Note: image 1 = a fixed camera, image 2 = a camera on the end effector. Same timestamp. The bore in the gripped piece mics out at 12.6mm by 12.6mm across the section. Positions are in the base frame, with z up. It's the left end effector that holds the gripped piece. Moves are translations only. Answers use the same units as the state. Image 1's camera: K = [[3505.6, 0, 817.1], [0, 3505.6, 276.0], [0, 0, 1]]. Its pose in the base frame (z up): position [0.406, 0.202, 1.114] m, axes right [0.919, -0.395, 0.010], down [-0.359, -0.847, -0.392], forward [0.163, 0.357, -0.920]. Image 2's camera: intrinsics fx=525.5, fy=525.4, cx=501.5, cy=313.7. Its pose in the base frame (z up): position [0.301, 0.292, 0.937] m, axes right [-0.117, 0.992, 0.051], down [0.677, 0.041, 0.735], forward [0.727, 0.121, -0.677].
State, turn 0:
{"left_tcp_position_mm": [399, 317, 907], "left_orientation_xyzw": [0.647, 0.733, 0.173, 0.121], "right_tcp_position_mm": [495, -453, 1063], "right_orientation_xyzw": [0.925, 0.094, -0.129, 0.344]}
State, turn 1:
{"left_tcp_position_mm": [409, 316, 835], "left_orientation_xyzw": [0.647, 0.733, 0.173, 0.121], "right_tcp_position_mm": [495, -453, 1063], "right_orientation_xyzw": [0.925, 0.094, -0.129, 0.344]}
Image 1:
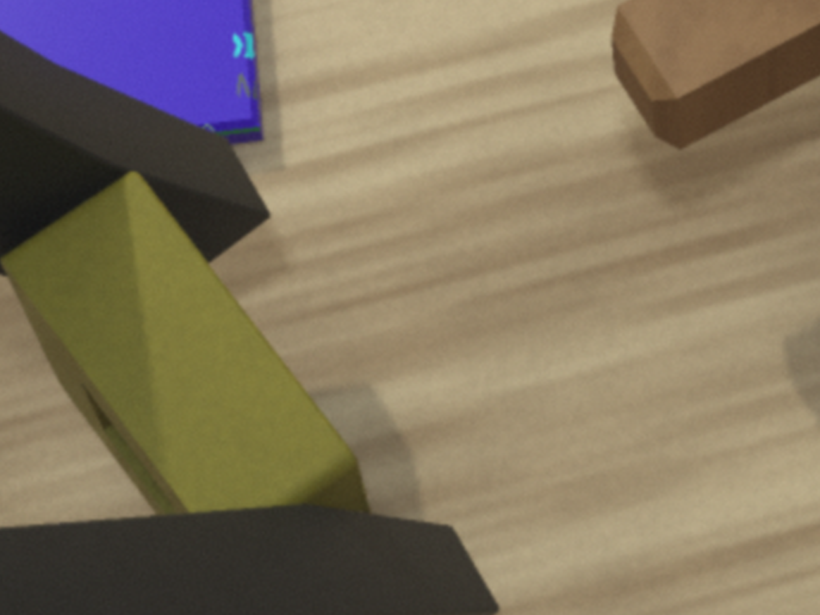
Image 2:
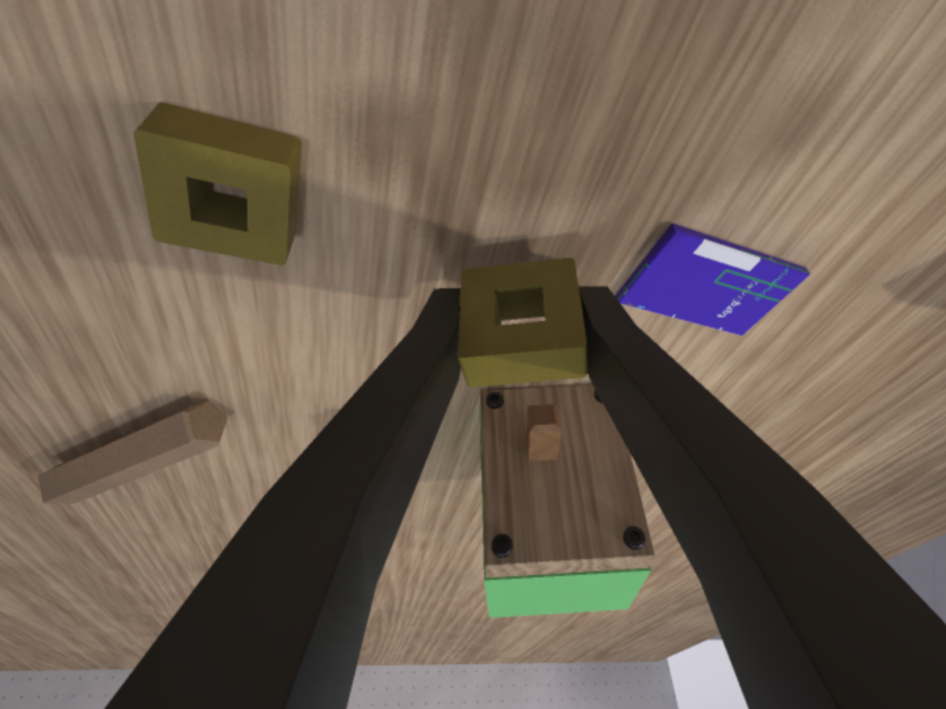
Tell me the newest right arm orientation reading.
[0.925, 0.094, -0.129, 0.344]

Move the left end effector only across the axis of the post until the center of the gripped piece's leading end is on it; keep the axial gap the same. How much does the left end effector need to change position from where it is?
[-1, 7, 1]

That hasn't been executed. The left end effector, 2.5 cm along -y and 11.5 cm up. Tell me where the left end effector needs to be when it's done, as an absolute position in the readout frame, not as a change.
[409, 291, 950]
